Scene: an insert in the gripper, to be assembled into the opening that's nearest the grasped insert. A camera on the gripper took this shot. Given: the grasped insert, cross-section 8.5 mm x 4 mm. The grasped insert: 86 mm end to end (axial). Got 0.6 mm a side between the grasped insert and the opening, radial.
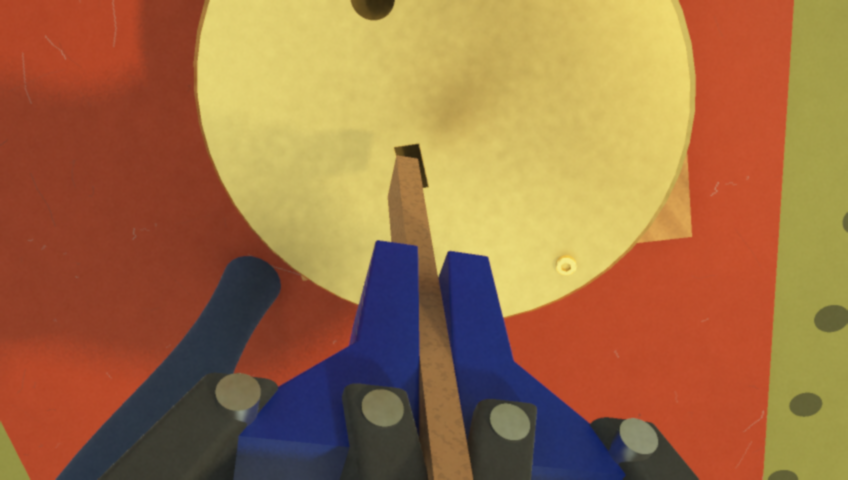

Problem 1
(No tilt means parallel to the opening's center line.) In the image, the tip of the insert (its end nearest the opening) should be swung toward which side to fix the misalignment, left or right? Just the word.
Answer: right

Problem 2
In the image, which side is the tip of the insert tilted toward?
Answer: Left

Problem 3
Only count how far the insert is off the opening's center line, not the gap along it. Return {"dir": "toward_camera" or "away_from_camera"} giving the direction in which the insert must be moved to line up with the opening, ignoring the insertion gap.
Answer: {"dir": "away_from_camera"}

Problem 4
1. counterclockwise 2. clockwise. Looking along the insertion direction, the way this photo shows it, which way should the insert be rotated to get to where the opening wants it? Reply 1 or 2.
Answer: 1
